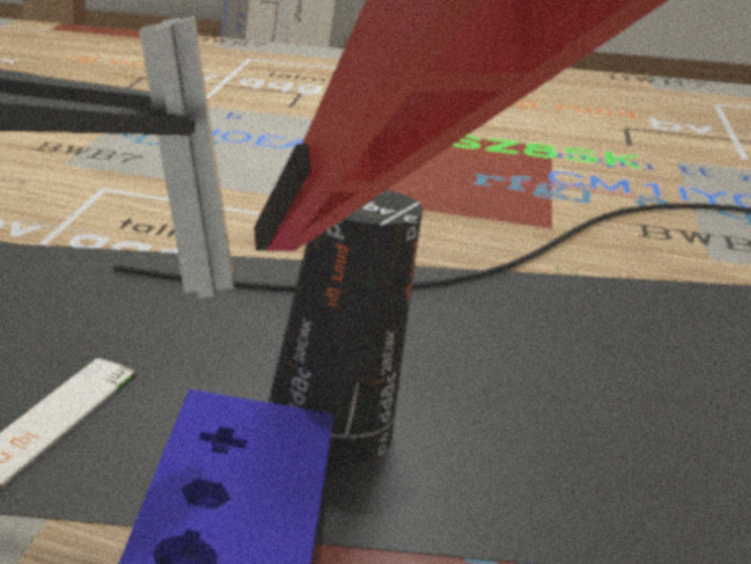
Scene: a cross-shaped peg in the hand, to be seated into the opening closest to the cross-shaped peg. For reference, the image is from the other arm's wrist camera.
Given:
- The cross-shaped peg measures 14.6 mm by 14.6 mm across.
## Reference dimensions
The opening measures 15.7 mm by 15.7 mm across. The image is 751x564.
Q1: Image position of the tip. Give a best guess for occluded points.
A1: (209, 287)
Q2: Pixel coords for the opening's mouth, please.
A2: (222, 440)
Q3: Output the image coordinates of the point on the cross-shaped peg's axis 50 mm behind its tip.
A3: (183, 122)
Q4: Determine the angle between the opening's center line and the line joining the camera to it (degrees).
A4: 55°
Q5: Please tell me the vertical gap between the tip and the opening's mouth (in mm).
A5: 55.5 mm
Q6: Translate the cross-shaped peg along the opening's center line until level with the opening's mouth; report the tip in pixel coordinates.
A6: (194, 438)
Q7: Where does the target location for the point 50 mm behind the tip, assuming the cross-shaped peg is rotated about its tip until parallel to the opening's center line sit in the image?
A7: (226, 123)
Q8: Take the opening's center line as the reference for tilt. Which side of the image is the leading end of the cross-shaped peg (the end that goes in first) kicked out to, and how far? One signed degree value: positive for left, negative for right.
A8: -14°
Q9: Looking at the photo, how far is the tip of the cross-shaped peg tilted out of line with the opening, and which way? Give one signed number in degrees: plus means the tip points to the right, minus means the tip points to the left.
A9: 14°
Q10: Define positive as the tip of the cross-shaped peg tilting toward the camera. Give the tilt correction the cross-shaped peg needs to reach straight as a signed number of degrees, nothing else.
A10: -4
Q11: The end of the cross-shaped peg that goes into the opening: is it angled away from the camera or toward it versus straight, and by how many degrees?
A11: Toward the camera, 4°
